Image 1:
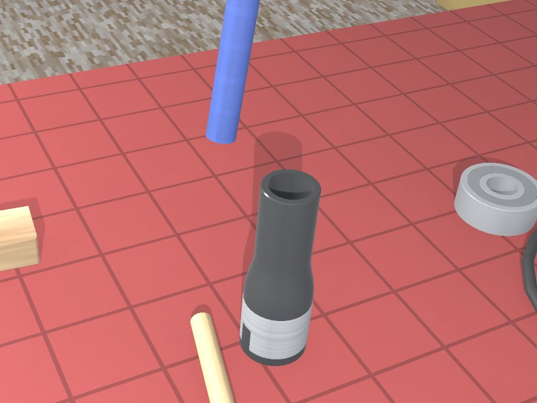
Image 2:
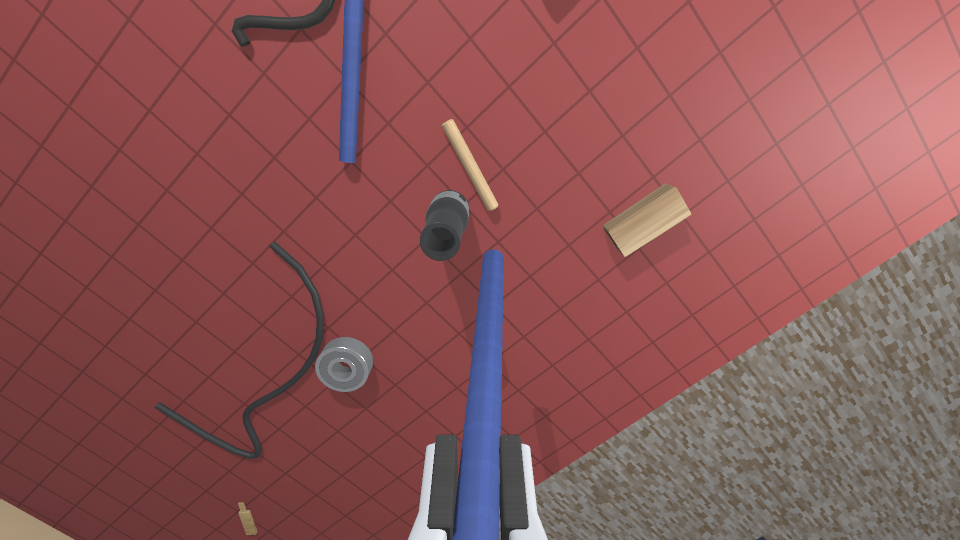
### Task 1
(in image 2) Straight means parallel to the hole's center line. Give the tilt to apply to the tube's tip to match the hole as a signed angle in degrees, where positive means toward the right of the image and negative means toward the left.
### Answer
-3°
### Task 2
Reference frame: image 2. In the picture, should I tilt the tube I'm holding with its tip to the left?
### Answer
Yes
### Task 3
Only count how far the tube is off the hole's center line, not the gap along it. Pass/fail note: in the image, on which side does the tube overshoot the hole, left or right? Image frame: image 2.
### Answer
Right
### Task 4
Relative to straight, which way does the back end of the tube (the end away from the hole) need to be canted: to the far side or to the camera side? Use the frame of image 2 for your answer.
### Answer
Camera side
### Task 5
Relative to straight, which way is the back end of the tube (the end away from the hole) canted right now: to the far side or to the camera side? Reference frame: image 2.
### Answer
Far side
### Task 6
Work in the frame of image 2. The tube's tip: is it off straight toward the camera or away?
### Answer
Toward, by 10°.
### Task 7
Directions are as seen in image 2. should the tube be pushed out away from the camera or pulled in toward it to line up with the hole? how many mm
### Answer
pulled in toward the camera, 2.8 mm
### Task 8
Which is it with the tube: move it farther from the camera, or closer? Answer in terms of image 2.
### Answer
Move it closer to the camera, 2.8 mm.
